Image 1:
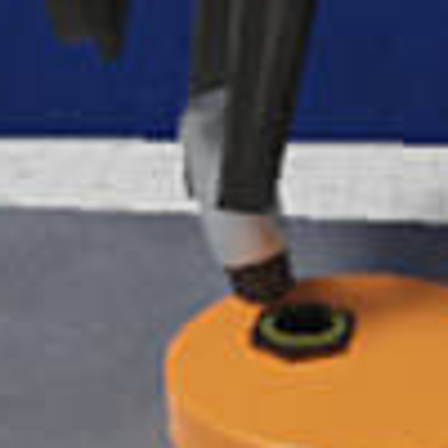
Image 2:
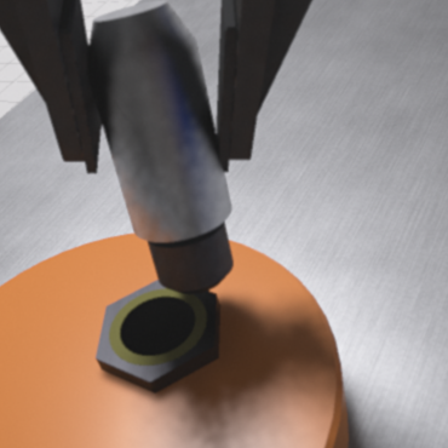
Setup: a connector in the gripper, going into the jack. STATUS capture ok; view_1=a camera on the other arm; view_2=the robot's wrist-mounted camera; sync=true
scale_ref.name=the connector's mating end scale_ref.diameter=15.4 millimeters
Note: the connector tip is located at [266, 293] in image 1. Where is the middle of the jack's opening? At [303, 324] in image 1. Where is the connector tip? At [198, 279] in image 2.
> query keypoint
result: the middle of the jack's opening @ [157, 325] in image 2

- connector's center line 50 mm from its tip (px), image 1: [213, 108]
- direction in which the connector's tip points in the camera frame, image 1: [0.19, 0.87, 0.45]
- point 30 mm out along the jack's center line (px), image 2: [111, 210]
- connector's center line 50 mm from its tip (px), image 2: [132, 22]
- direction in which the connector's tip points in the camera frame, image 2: [0.23, 0.86, 0.46]
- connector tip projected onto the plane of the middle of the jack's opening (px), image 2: [203, 297]
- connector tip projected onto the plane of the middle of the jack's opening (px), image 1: [267, 312]
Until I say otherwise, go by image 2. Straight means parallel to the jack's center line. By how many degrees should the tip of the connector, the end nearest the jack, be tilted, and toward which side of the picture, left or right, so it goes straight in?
4° to the right
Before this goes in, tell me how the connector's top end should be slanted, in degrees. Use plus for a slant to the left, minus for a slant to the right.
+4°
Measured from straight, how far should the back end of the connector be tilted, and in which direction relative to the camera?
13°, toward the camera
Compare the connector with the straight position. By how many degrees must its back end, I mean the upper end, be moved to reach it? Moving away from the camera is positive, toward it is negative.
-13°
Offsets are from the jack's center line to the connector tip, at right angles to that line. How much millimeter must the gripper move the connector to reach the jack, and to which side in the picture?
10.7 mm to the left
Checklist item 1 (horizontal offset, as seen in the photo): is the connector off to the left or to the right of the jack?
Right
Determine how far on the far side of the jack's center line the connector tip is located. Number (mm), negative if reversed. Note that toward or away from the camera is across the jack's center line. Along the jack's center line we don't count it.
3.0
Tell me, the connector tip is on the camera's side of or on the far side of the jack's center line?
far side
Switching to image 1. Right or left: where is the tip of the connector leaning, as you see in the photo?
right
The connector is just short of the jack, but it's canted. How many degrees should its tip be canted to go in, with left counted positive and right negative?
+13°
